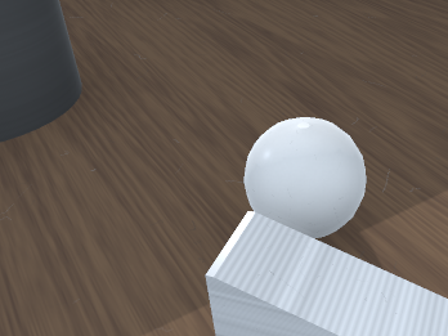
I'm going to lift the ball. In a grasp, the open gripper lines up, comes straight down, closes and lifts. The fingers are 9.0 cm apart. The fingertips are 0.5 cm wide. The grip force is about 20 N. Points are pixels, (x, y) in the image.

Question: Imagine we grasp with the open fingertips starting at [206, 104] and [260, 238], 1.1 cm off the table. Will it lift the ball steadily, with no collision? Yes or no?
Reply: No
